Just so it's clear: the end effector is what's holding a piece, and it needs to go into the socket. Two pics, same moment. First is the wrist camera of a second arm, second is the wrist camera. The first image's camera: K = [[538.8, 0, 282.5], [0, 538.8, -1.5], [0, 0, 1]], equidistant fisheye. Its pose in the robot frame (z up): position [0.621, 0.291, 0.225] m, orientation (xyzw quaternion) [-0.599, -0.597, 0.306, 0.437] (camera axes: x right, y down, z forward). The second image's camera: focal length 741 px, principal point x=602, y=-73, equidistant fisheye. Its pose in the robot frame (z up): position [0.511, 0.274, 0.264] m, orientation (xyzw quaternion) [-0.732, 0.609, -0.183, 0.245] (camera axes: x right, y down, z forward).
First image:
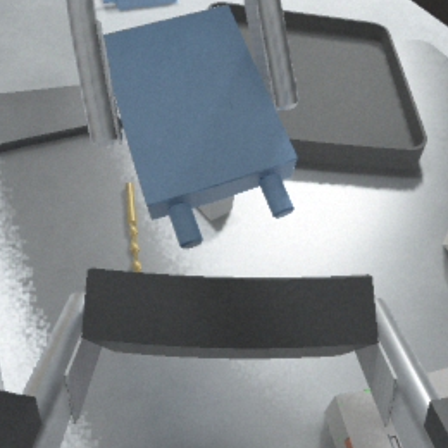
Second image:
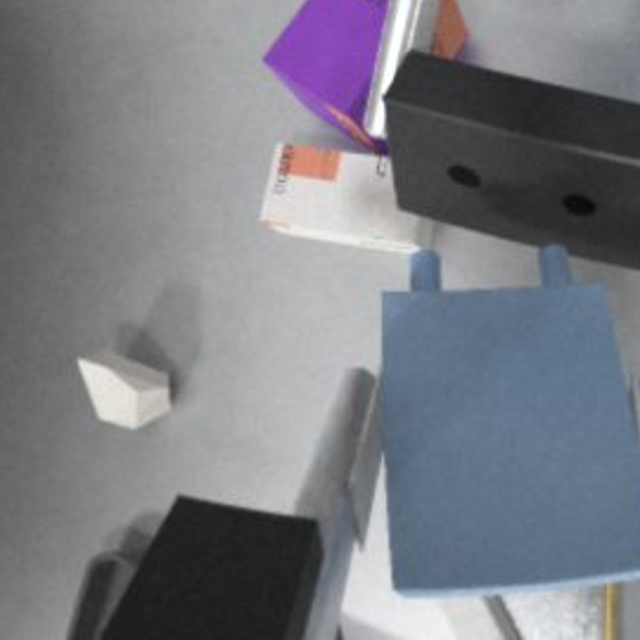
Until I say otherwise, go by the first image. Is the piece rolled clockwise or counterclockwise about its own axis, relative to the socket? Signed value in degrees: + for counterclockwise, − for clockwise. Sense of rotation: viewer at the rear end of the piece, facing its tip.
0.0

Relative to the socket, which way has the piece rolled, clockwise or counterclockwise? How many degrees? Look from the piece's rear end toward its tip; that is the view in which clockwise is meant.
0.0°

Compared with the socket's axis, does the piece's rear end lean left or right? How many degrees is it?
left, 20.9°

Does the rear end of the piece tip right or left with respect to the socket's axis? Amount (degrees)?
left, 20.9°

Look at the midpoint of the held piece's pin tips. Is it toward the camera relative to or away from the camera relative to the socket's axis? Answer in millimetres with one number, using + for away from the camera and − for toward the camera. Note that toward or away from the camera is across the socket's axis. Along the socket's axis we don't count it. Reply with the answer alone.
1

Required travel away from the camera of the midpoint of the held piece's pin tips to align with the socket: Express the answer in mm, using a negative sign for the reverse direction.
-1

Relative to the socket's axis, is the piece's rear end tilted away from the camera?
no

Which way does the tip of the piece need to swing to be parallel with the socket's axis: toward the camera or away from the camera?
toward

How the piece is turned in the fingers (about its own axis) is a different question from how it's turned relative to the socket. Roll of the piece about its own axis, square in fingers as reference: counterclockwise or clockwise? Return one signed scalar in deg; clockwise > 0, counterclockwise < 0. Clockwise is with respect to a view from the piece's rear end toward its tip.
0.0
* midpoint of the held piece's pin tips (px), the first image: x=239, y=230
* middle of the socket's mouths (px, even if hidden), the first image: x=230, y=291
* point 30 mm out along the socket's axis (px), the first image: x=231, y=181
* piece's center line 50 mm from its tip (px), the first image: x=180, y=75
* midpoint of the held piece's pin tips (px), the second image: x=488, y=254
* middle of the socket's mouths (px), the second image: x=520, y=191
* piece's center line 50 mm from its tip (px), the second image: x=516, y=493
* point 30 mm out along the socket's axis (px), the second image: x=479, y=310
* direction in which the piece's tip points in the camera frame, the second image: [-0.17, -0.55, 0.82]
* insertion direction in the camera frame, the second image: [0.19, -0.52, 0.83]
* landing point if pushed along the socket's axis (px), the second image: x=510, y=192
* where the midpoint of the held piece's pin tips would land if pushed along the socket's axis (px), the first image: x=239, y=292

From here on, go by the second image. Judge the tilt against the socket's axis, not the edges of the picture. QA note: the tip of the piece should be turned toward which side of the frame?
Right

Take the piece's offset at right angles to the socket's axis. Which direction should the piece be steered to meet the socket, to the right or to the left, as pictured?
It should be steered to the right.

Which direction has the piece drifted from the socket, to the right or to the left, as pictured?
It has drifted to the left.
